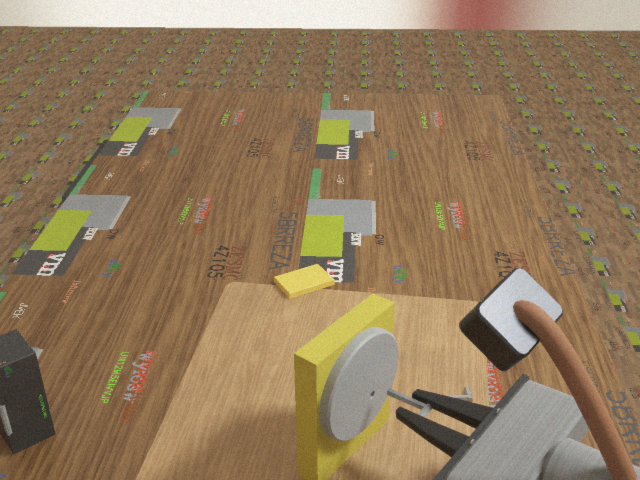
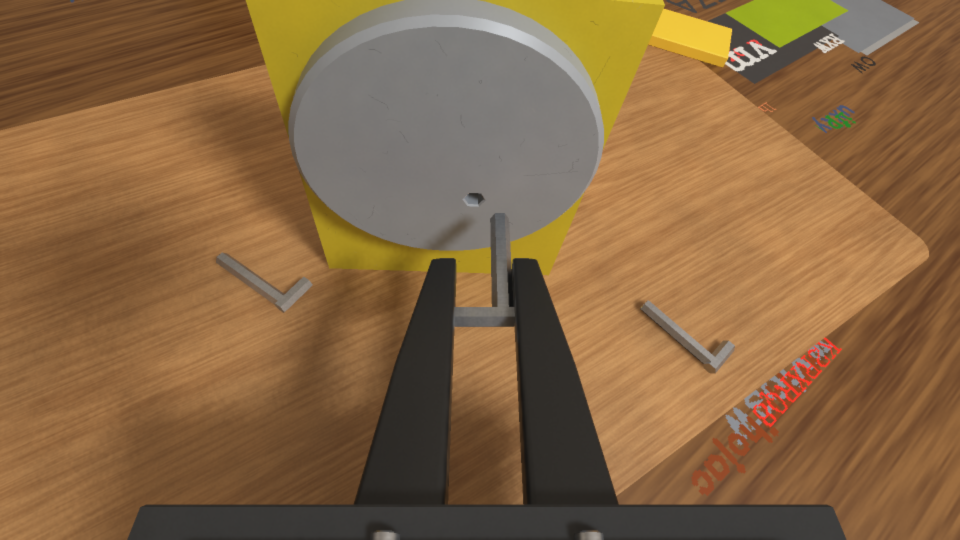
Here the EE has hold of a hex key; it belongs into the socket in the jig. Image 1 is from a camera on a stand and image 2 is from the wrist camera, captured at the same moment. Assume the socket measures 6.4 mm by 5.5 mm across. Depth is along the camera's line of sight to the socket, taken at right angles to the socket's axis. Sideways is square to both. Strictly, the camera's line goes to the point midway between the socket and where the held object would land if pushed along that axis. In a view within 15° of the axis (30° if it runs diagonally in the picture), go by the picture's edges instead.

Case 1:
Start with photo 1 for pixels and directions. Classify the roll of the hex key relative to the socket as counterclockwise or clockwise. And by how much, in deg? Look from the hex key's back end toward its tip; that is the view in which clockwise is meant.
6° counterclockwise

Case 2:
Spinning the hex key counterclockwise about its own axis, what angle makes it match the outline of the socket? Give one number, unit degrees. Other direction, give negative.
-6

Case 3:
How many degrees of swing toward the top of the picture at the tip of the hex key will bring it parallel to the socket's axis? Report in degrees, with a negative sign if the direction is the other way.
3

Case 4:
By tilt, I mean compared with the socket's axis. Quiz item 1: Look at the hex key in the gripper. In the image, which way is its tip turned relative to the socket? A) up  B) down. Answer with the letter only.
B

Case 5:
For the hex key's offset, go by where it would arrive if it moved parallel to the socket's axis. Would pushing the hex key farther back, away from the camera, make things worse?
Yes

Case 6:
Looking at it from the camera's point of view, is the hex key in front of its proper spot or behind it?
behind

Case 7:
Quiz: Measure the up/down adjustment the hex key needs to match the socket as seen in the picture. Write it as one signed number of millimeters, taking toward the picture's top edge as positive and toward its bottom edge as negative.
-8.0 mm

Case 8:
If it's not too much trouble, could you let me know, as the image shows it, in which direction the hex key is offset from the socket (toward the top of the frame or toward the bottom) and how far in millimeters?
Toward the top of the frame, 8.0 mm

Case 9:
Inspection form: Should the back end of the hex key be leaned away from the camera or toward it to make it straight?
The back end should be leaned 6° away from the camera.

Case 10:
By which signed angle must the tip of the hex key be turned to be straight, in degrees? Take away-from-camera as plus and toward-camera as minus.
-6°
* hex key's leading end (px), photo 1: (388, 391)
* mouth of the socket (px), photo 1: (372, 395)
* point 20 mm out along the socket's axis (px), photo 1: (393, 406)
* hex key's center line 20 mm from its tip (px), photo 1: (410, 401)
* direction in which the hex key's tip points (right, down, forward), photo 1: [-0.75, -0.24, 0.62]
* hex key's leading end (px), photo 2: (499, 217)
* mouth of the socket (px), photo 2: (474, 199)
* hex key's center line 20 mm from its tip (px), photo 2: (501, 270)
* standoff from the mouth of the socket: 10.0 mm
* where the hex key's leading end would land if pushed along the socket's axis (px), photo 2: (498, 192)
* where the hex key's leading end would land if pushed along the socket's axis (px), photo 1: (377, 386)
